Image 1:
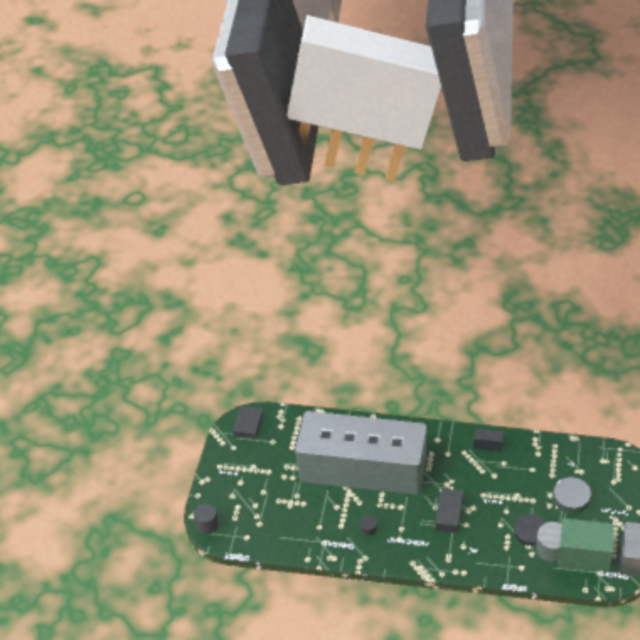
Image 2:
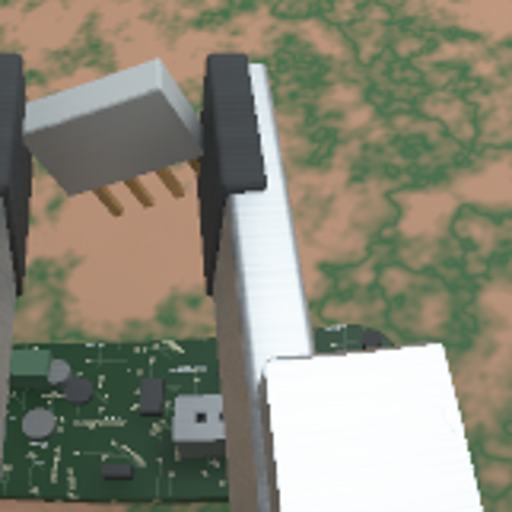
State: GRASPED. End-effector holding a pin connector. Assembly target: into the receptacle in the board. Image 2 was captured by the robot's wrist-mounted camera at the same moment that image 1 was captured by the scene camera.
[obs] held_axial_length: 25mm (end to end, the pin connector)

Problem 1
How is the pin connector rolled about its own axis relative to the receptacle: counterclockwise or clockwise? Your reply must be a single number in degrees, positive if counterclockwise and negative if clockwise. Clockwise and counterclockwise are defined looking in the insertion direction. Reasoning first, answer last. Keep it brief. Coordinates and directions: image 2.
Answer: Across its leading end, its midline runs from (114, 213) to (216, 182)
Matched to the receptacle, that would run from (114, 209) to (216, 186)
So it's rolled about 5° counterclockwise
=> 5
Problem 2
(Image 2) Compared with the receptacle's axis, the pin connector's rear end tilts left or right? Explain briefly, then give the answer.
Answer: Leading end at (164, 198)
20 mm back along its center line: (104, 119)
If it were straight, that would be at (137, 113)
The difference has a component of 34.0 px left
At about 7.31 px/mm, that's 34.0 / 7.31 = 4.7 mm
Its rear end leans asin(4.7 / 20) = 14° that way, so its leading end points right
=> Left
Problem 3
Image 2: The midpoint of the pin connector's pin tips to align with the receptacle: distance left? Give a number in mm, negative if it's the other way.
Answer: -0.2
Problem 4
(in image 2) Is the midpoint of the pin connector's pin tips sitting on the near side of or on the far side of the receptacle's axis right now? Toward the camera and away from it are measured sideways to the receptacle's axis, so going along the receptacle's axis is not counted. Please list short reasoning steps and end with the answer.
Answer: Image 2: leading end at (164, 198), receptacle at (236, 415)
Image 1: leading end at (344, 167), receptacle at (361, 437)
Let g be the gap along the axis, d the offset away from image 2's camera, and s the offset to the right in image 2
s ≈ -0.2 mm
In image 2 it looks 35.1 mm out along the axis: 0.41 g + 0.91 d = 35.1
In image 1 it looks 44.3 mm out along the axis: 0.61 g - 0.79 d - 0.04 s = 44.3
Solving: g = 77.4 mm, d = 3.7 mm
=> Far side
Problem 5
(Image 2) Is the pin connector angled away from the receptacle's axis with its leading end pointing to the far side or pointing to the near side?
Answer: Near side
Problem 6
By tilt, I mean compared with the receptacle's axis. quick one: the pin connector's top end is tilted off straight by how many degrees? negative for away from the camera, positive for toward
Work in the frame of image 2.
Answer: -3°
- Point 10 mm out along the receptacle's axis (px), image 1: (359, 408)
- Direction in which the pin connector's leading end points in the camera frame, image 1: [-0.28, 0.59, 0.76]
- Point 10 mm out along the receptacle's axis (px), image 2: (230, 397)
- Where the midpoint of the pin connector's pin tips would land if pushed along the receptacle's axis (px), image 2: (230, 402)
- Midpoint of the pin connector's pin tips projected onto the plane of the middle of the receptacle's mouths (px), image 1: (364, 451)
